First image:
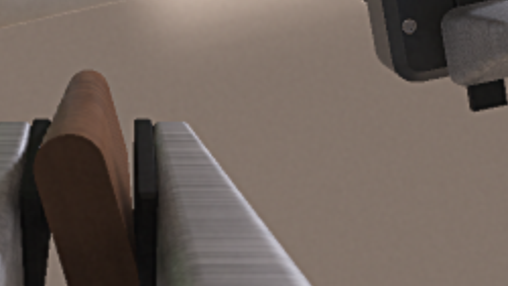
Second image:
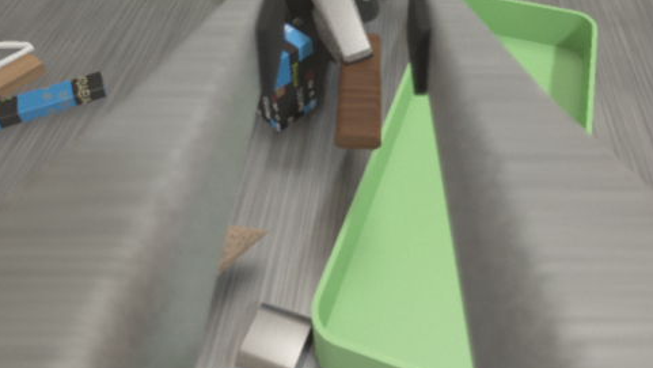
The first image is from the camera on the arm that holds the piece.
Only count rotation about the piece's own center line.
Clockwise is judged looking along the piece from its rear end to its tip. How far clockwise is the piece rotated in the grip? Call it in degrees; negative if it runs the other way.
-16

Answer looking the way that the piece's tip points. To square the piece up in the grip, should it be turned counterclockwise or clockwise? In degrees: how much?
clockwise, 16°

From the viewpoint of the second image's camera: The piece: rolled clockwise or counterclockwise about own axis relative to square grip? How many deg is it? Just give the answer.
clockwise, 16°

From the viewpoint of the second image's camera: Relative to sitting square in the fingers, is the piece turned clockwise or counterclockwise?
clockwise
